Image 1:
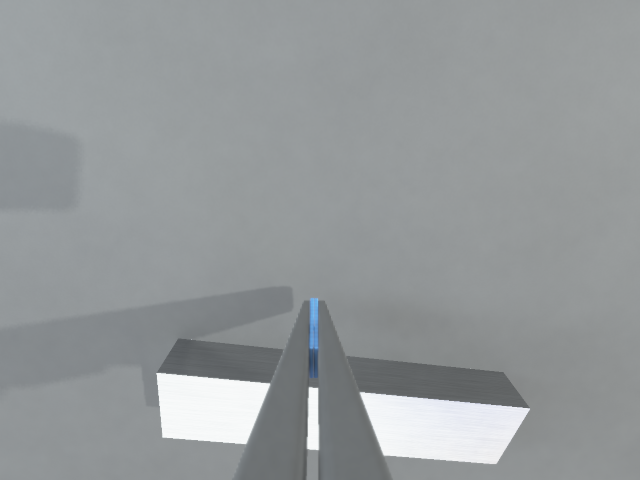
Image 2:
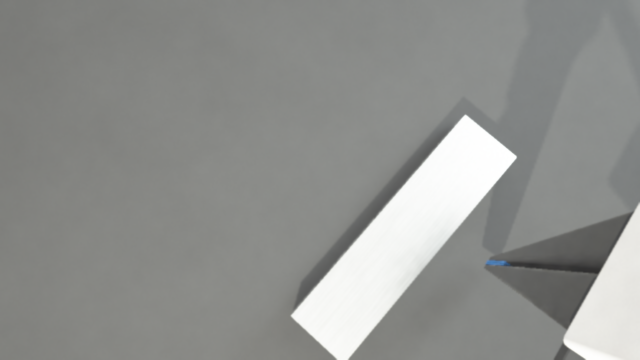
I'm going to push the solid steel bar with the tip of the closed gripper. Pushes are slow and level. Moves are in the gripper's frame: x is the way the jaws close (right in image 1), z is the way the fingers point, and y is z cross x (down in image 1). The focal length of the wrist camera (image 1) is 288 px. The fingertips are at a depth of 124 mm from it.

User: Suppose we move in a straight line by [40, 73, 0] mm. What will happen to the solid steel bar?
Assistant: It slides, and turns clockwise by about 20° (seen from above).

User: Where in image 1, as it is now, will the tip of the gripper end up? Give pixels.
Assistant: [389, 426]

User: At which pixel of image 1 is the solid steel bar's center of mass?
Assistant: [341, 403]
